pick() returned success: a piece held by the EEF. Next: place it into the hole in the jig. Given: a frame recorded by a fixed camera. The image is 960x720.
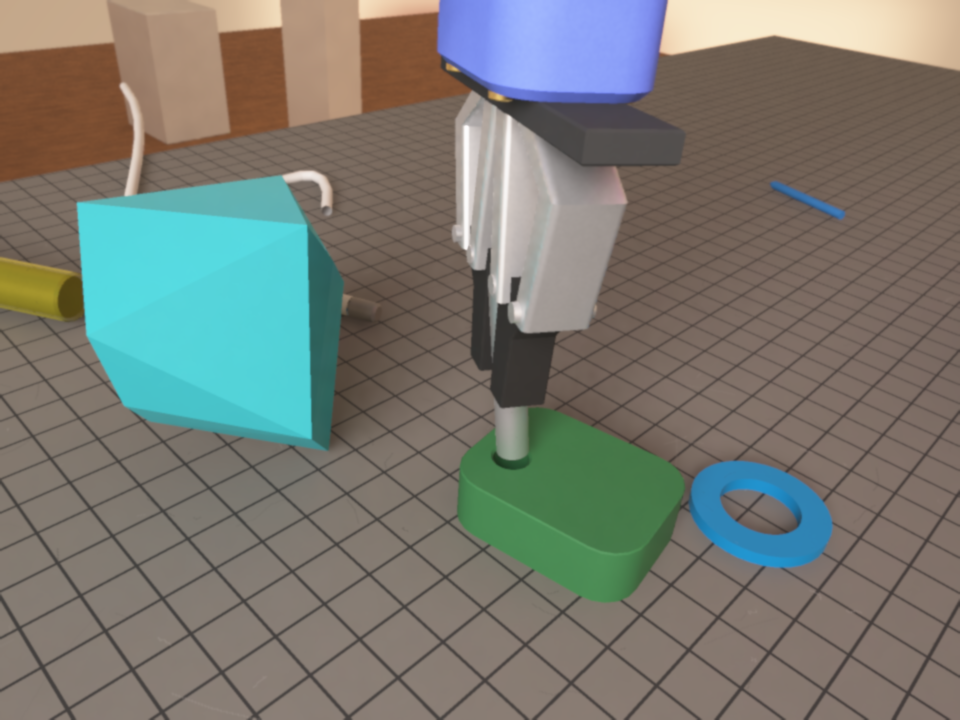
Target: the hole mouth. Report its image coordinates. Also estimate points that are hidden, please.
(511, 456)
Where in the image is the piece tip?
(512, 449)
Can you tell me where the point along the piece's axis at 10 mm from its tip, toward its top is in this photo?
(511, 420)
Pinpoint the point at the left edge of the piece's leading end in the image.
(496, 449)
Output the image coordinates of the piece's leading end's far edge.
(513, 440)
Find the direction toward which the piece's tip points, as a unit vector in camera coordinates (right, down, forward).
[0.05, 0.86, 0.51]
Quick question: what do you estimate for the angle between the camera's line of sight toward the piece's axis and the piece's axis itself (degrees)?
53
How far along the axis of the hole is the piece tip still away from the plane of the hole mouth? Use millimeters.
2.2 mm
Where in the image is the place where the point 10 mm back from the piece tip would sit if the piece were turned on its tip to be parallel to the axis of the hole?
(515, 421)
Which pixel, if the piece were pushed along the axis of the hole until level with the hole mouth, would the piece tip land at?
(512, 455)
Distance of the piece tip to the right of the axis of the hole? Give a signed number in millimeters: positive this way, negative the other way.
+0.2
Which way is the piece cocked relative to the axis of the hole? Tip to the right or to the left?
Right
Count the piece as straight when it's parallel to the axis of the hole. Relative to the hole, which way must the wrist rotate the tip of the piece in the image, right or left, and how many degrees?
Left, 7 degrees
